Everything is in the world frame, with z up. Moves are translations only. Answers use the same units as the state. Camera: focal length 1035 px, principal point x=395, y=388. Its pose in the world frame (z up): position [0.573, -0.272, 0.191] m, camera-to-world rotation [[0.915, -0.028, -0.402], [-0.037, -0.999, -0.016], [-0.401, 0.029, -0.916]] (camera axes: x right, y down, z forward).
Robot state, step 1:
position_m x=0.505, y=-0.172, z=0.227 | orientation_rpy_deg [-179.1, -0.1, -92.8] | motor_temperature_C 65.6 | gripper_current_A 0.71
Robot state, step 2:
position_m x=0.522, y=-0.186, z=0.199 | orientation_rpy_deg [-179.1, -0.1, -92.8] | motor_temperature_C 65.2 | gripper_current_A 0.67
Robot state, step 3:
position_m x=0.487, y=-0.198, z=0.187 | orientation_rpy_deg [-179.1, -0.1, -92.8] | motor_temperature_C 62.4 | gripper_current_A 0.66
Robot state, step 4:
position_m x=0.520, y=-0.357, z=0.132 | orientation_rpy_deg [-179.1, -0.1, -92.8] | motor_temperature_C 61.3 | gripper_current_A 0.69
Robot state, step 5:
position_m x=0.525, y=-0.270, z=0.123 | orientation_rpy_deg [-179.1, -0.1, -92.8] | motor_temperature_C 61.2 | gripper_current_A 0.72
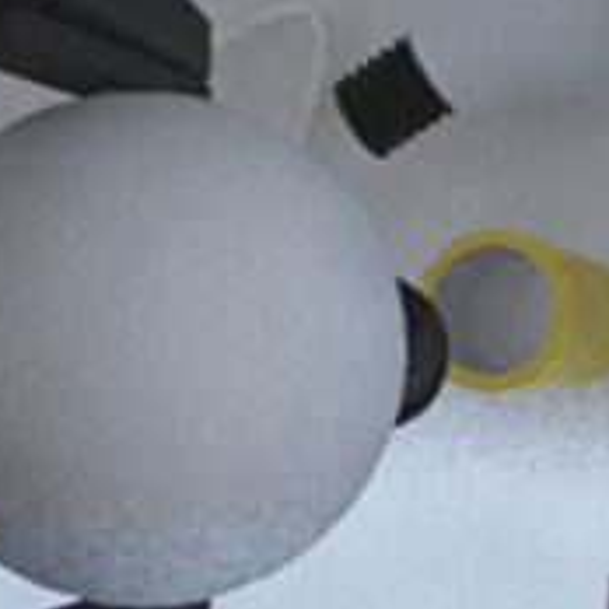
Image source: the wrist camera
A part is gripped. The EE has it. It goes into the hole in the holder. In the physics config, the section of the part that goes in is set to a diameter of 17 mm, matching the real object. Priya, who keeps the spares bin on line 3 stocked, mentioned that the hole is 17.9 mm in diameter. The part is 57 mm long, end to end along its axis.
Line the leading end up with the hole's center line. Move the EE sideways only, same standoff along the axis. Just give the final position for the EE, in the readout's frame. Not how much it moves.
x=0.526, y=-0.264, z=0.123
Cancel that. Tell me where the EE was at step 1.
x=0.505, y=-0.172, z=0.227
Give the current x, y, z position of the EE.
x=0.525, y=-0.270, z=0.123
